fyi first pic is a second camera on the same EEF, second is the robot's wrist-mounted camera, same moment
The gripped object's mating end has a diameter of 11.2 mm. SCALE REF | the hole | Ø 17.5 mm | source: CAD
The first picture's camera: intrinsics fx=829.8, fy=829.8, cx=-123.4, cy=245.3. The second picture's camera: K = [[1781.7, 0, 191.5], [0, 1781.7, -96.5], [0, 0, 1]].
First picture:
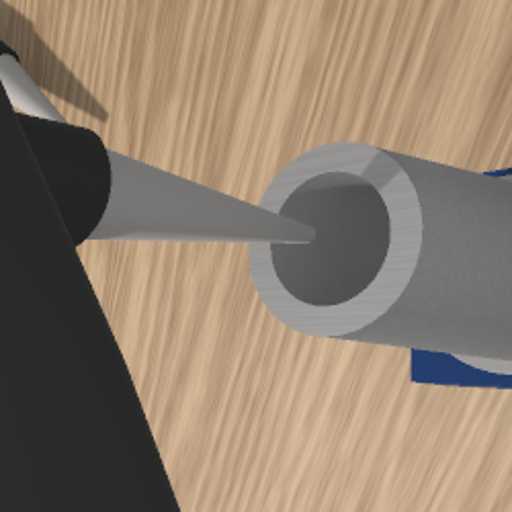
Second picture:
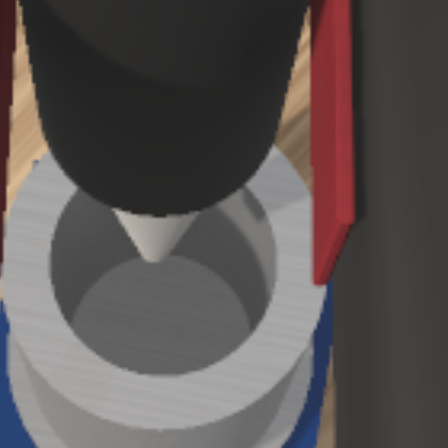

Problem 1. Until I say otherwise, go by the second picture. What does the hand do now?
It's lined up and straight, so guide it straight in.
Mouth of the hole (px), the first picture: (326, 238)
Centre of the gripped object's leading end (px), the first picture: (308, 235)
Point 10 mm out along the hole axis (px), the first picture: (268, 227)
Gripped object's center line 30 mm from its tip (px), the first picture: (119, 198)
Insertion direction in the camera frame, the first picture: [0.92, 0.13, 0.37]
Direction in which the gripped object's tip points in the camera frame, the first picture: [0.92, 0.14, 0.37]
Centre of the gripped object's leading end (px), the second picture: (154, 248)
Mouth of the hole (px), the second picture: (163, 260)
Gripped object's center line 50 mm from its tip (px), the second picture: (162, 14)
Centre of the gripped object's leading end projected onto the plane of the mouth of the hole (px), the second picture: (154, 255)
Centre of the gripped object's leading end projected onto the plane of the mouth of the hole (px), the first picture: (321, 237)
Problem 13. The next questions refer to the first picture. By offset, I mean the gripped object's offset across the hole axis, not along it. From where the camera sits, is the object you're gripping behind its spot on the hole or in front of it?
Behind
